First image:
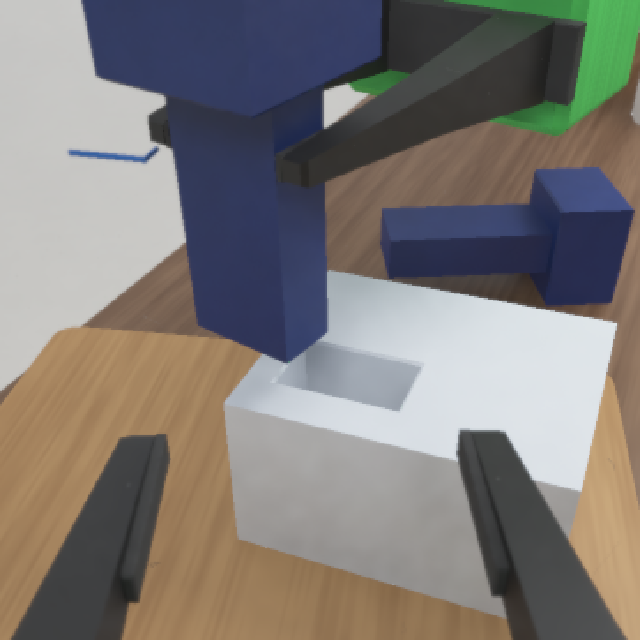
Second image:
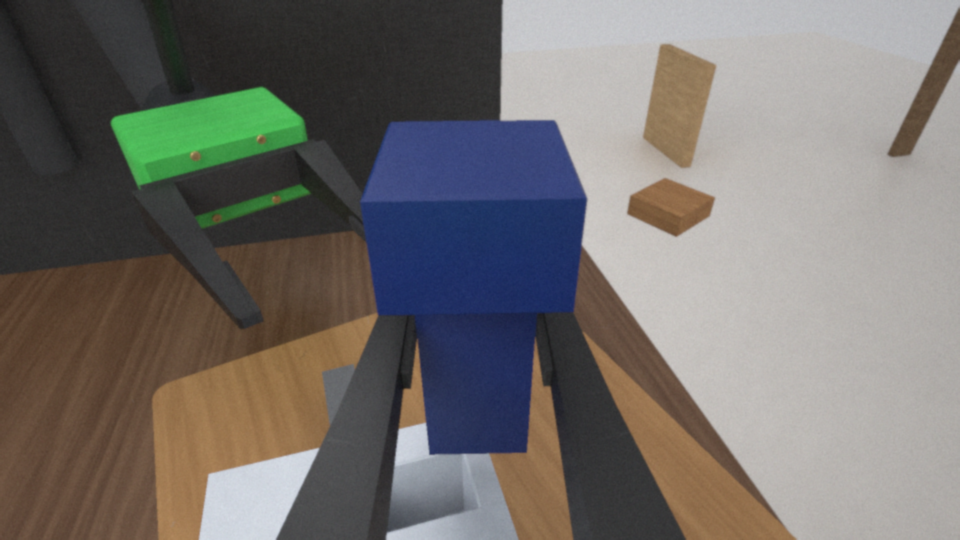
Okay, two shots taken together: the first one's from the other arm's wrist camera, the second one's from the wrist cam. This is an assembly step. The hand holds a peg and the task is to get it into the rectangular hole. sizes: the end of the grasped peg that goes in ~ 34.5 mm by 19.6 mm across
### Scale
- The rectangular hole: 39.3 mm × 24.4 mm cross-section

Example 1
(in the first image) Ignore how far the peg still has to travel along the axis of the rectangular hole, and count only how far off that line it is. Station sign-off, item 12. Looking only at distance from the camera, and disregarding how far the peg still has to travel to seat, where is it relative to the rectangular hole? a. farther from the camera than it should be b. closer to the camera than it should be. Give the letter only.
a
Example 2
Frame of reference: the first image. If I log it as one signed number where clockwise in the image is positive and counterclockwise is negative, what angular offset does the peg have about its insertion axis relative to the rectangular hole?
15°
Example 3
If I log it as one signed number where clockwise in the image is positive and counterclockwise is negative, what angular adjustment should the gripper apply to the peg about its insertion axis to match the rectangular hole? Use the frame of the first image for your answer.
-15°
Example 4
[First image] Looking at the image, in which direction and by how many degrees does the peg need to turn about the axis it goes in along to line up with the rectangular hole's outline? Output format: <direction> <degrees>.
counterclockwise 15
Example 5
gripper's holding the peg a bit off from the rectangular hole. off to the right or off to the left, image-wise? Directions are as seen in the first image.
to the left
